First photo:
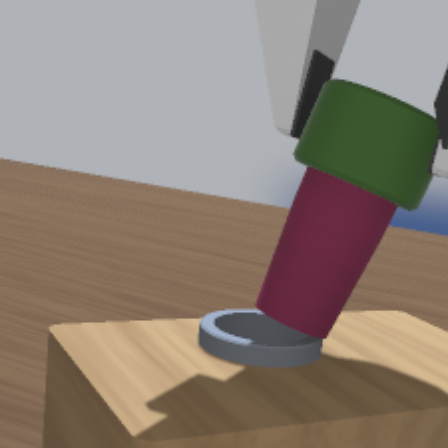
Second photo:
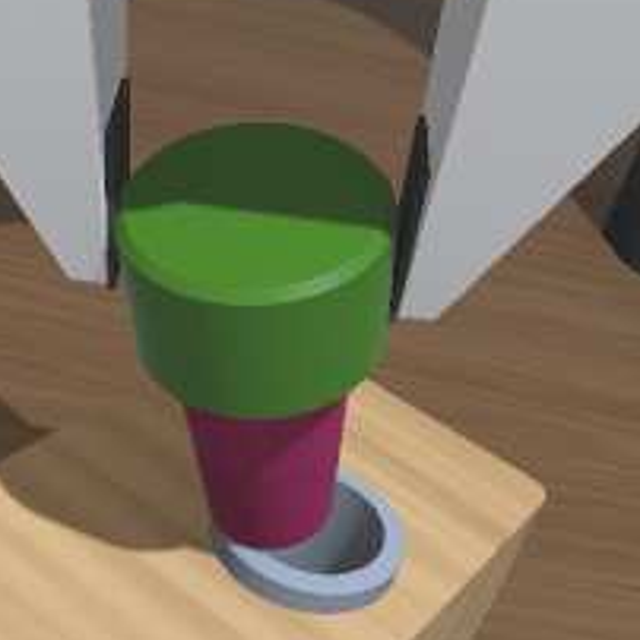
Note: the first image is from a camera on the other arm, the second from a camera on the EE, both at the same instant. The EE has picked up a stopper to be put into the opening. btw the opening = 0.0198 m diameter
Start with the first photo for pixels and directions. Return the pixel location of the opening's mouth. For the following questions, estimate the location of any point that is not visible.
(261, 326)

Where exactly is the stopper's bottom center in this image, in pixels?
(291, 320)

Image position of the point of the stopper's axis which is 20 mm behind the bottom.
(332, 229)

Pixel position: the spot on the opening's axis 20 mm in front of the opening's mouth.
(272, 231)

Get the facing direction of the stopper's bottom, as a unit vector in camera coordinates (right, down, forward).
[-0.40, 0.91, 0.13]

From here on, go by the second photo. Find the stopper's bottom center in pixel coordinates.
(270, 499)

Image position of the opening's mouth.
(312, 519)

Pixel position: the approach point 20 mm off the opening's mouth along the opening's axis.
(352, 398)

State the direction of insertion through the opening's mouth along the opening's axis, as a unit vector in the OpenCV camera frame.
[-0.23, 0.73, 0.65]

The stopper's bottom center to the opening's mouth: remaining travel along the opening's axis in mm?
3 mm

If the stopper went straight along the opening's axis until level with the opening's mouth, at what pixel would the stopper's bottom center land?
(266, 514)

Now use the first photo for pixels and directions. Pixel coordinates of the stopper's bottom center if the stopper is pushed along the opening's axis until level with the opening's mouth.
(289, 332)

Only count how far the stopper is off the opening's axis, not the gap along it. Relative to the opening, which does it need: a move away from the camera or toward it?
away

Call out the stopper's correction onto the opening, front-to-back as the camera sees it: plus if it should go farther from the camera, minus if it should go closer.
+2 mm

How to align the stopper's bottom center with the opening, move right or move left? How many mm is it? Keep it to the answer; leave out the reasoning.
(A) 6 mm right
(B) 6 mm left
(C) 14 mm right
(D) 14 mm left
B

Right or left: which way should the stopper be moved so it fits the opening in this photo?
left

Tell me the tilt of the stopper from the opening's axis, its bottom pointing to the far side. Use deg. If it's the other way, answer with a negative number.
-6

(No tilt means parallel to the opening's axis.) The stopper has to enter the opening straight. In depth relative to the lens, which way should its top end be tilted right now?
Toward the lens

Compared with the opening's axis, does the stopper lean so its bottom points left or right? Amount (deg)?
left, 17 degrees

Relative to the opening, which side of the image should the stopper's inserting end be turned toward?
Right

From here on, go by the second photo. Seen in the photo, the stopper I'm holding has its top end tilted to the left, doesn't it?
Yes

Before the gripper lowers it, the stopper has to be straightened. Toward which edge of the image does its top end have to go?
Right
